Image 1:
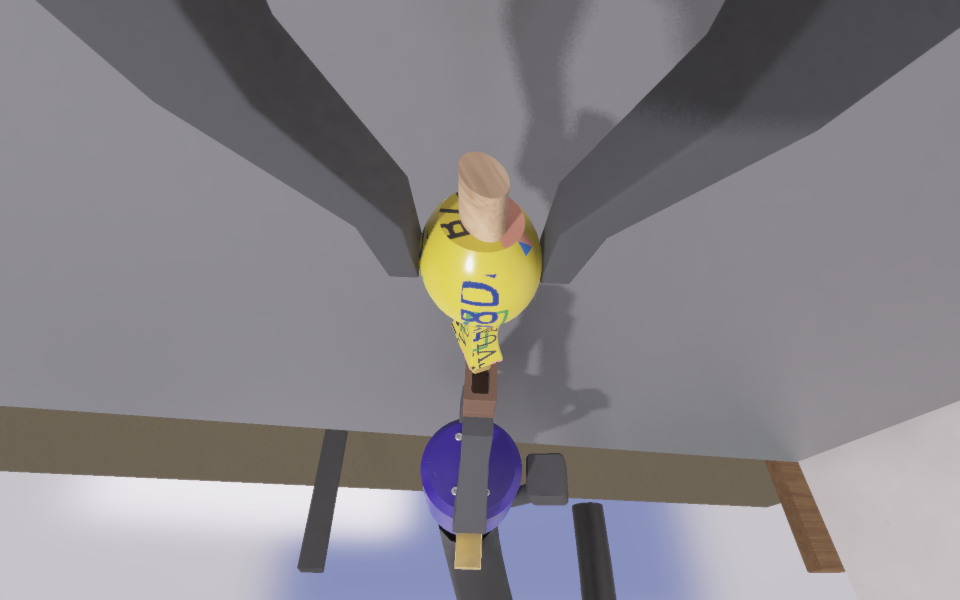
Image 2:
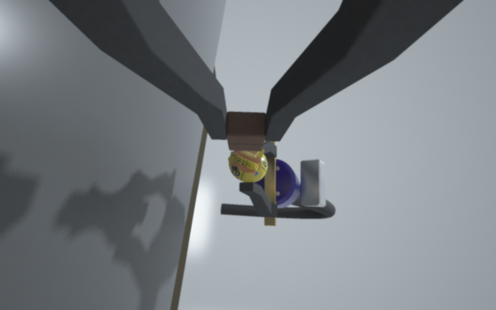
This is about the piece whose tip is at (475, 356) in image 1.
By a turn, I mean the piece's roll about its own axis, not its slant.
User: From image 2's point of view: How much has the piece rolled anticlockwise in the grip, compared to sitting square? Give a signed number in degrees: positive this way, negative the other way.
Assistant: -23

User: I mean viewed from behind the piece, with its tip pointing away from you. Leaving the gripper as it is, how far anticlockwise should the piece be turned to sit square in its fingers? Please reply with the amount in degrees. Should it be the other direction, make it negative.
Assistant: -23

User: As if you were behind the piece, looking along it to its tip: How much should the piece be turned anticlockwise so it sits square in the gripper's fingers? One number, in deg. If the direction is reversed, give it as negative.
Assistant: -23

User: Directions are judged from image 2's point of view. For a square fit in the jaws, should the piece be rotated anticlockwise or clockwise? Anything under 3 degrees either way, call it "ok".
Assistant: anticlockwise
